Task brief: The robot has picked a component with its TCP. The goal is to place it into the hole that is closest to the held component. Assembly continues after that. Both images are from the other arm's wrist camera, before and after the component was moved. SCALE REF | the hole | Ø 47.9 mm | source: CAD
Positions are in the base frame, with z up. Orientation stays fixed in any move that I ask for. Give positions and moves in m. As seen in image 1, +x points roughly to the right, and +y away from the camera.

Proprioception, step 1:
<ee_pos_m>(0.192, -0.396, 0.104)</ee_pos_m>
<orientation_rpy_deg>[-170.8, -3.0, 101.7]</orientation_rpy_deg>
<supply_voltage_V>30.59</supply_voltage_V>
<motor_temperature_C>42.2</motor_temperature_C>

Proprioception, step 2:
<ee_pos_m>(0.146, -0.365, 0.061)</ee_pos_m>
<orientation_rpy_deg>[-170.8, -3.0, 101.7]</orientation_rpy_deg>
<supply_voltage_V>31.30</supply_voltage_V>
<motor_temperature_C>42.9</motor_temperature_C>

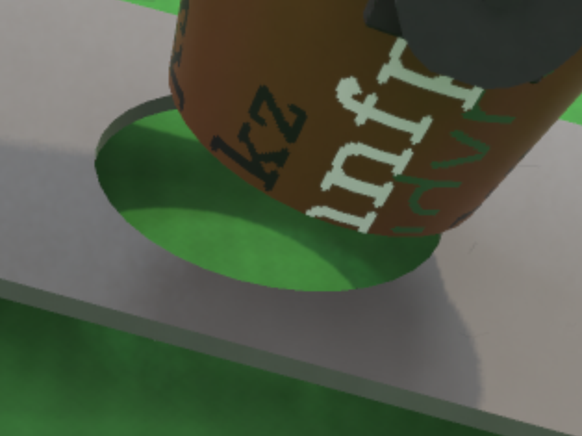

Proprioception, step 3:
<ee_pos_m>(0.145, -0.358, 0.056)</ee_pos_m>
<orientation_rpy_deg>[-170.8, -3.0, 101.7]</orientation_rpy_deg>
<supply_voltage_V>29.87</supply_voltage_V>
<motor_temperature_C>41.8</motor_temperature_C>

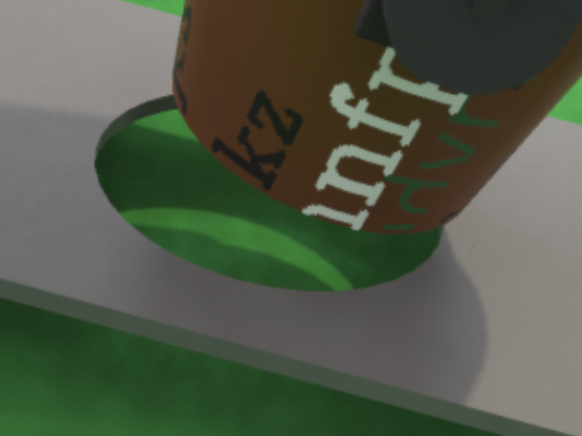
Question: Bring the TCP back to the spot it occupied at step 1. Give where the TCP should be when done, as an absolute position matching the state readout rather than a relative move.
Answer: (0.192, -0.396, 0.104)

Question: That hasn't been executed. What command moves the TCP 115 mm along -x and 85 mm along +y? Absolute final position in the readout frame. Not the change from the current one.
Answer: (0.030, -0.273, 0.056)

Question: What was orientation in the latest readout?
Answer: [-170.8, -3.0, 101.7]
